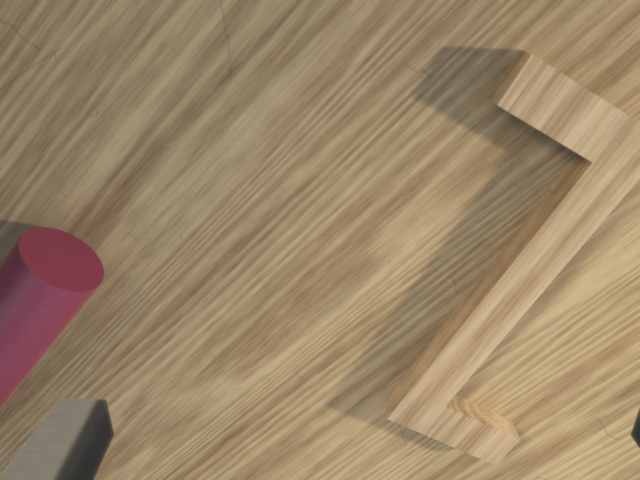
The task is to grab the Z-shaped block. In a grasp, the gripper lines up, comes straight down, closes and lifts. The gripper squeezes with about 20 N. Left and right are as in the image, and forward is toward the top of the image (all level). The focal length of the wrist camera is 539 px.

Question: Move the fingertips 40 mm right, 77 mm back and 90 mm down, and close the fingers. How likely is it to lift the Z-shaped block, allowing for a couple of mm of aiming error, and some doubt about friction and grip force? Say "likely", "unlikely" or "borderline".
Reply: unlikely
